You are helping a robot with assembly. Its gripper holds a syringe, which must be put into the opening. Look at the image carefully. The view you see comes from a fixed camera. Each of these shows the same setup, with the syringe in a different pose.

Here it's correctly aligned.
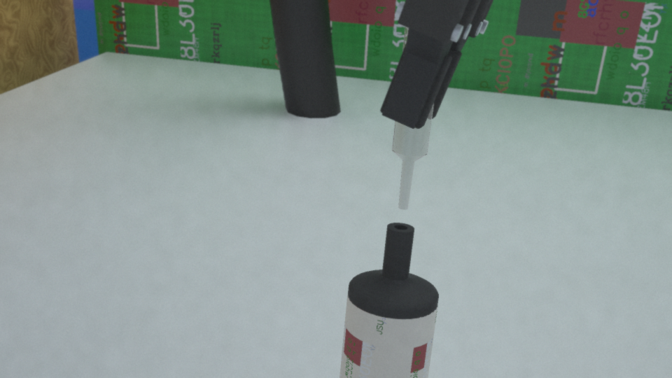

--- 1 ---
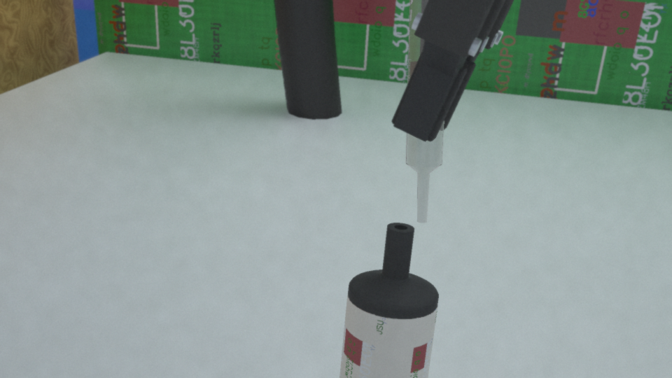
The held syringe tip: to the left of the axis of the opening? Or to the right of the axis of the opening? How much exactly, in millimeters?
right, 6.5 mm

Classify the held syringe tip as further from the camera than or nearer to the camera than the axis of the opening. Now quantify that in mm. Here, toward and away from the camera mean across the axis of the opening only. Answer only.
nearer, 5.5 mm

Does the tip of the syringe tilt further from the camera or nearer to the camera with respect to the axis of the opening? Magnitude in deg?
nearer, 1°

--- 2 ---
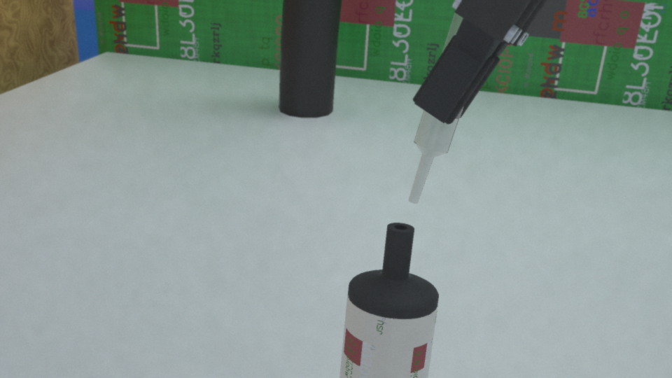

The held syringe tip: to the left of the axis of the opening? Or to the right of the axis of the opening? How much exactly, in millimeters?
right, 2.9 mm

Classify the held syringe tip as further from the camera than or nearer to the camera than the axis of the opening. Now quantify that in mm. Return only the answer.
nearer, 0.7 mm

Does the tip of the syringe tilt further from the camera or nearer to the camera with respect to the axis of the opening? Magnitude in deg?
nearer, 2°

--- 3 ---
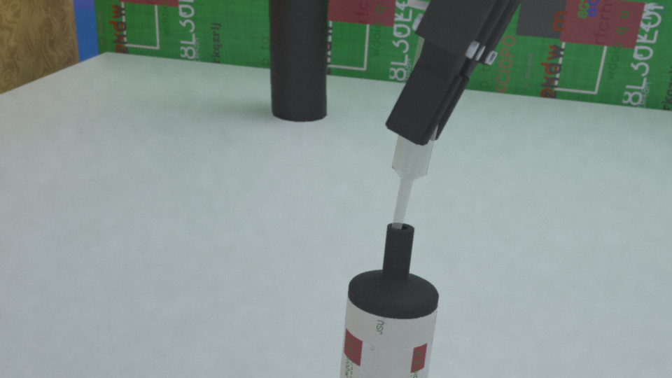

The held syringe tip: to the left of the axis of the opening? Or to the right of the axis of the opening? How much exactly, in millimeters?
left, 1.4 mm

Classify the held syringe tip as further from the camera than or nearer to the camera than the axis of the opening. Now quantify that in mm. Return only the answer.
nearer, 5.0 mm

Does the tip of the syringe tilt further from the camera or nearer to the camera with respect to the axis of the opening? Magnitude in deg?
nearer, 5°
